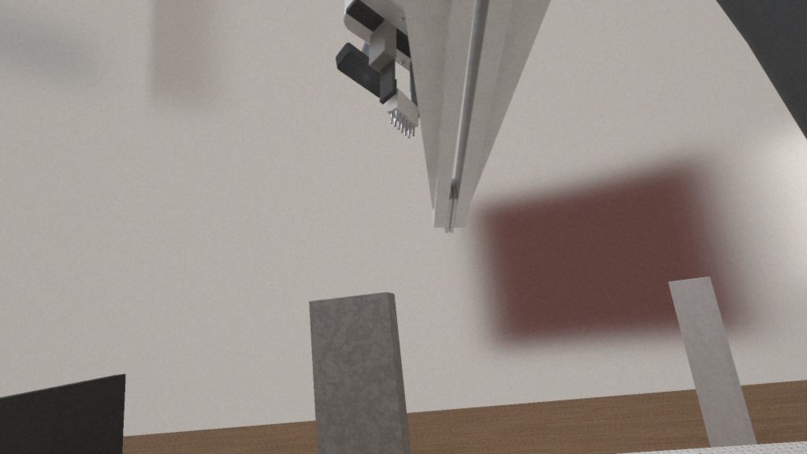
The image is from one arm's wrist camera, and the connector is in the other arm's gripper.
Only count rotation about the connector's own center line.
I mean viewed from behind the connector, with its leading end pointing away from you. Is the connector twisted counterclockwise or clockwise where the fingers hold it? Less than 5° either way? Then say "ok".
Counterclockwise
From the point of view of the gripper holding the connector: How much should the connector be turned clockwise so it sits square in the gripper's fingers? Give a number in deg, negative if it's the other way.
12
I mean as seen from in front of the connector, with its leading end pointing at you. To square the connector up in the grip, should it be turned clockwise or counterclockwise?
Counterclockwise
